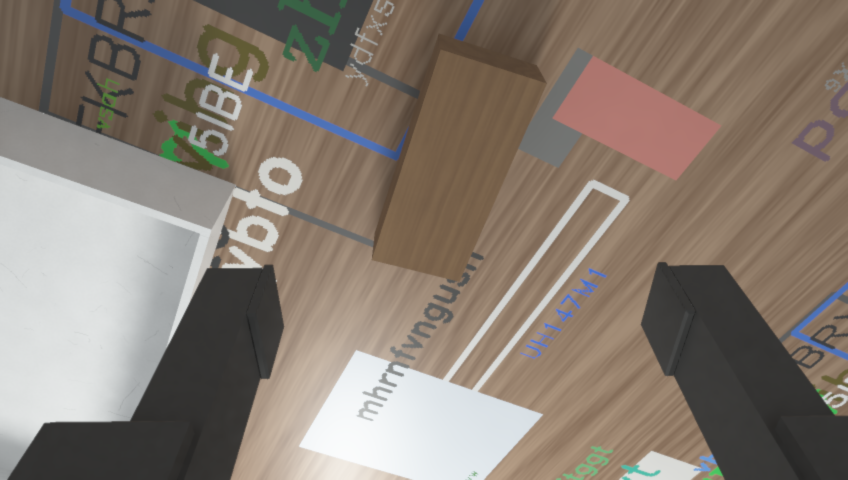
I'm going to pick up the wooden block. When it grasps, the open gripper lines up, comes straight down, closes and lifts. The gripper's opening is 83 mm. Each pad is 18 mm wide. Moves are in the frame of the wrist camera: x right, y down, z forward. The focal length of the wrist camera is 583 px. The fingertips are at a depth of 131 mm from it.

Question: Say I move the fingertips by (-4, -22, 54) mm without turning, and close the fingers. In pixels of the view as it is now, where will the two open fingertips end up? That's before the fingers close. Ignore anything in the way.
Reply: (307, 209) and (569, 208)

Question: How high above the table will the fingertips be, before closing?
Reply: 20 mm

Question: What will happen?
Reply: The fingers miss it, and close on air.

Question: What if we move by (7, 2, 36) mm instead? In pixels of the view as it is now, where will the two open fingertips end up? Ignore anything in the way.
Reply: (336, 290) and (625, 288)

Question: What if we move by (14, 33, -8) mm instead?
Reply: (337, 456) and (730, 453)

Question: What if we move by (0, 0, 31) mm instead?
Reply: (306, 285) and (605, 283)

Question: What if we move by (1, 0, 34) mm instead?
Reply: (314, 284) and (607, 282)

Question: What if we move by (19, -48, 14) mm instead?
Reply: (368, 97) and (701, 96)

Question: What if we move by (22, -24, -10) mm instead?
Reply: (375, 184) and (773, 182)

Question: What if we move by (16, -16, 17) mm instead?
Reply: (359, 227) and (686, 225)

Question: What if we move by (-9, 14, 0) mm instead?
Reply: (241, 358) and (609, 356)
